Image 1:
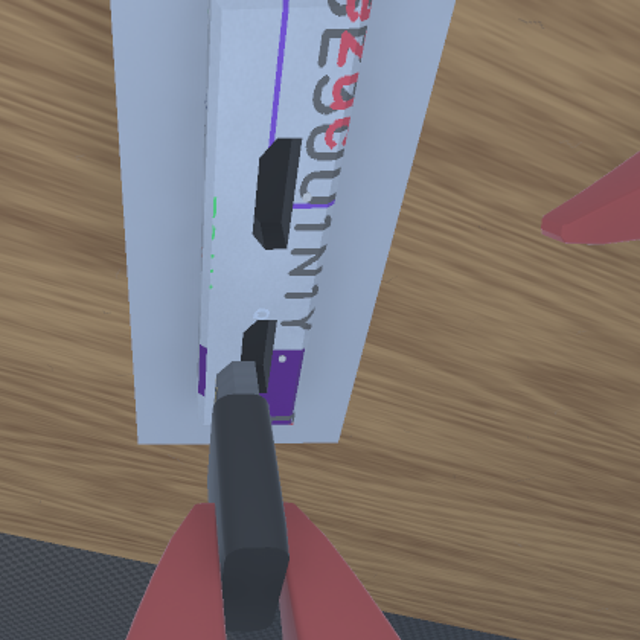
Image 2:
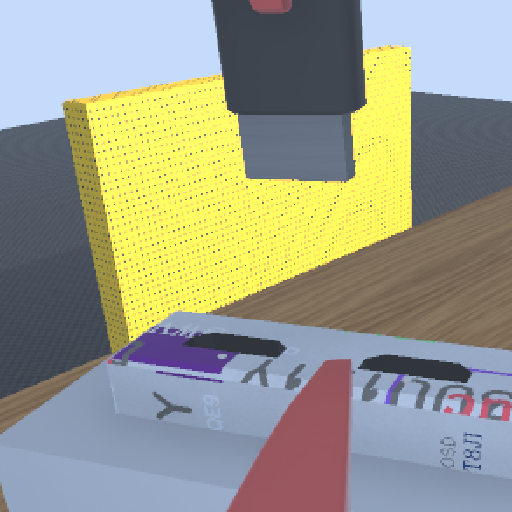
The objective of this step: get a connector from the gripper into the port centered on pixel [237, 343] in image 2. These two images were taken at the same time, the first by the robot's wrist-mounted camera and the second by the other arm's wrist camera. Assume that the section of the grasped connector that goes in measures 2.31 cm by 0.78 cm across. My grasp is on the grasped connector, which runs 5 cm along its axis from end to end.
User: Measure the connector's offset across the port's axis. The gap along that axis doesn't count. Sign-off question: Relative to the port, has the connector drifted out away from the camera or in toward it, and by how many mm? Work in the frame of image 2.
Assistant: Out away from the camera, 2.0 mm
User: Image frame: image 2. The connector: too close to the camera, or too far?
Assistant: Too far
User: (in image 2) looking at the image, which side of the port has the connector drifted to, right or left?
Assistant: right
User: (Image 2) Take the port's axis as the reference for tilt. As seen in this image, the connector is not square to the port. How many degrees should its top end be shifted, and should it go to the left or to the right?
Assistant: 2 degrees, to the right
